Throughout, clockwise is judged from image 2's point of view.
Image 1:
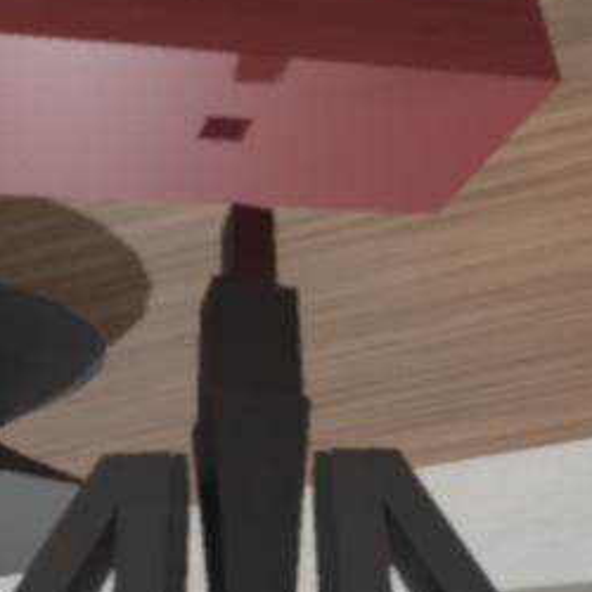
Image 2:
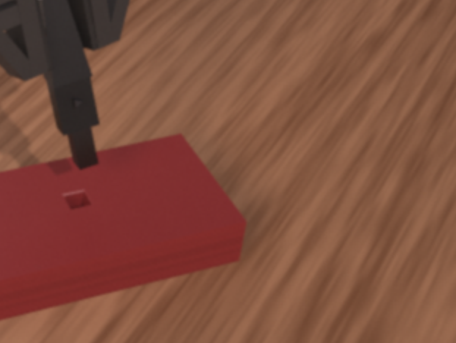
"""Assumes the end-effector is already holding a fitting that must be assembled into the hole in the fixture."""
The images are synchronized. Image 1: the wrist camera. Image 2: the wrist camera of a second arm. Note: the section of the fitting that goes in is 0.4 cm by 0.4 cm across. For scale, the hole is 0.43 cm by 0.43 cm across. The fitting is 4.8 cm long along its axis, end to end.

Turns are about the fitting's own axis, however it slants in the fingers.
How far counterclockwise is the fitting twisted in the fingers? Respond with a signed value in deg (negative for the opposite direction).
-16

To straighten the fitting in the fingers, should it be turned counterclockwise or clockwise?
counterclockwise
